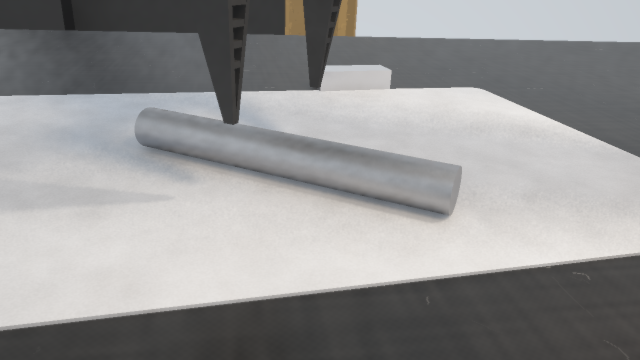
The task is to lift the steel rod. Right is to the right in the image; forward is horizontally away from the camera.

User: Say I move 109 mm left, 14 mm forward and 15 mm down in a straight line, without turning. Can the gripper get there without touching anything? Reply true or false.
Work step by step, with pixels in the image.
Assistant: Path of the gripper's tip: (279, 102) to (45, 117)
Height above the table: 33 mm to 18 mm
Nothing is in the way.
Answer: true
